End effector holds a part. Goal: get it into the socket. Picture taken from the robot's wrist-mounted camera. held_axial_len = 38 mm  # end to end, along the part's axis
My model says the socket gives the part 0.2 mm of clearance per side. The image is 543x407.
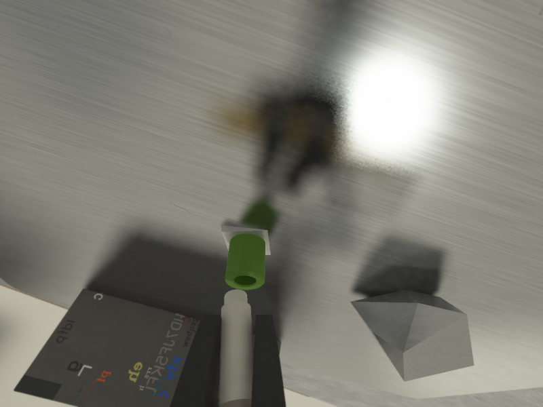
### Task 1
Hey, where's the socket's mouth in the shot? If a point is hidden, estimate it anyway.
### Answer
(244, 281)
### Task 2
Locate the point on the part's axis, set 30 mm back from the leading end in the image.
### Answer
(237, 375)
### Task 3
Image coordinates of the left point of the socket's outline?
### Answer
(233, 280)
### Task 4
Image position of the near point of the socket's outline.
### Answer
(245, 276)
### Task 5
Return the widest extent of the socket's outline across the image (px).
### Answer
22 px
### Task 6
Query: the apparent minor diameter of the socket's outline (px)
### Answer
10 px
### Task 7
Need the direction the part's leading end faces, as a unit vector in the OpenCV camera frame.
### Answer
[-0.13, -0.63, 0.77]
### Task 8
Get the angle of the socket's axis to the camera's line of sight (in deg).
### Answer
63.7 deg
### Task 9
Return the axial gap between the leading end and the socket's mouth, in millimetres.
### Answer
7 mm
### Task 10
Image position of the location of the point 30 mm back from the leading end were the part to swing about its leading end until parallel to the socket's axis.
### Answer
(227, 380)
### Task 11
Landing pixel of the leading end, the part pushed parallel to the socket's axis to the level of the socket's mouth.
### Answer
(237, 280)
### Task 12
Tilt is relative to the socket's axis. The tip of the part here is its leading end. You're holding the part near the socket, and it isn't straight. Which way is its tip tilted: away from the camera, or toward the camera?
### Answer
away
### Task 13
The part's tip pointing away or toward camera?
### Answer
away
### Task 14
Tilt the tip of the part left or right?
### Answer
Right
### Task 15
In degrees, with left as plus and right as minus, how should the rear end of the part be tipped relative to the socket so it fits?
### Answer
+6.2°
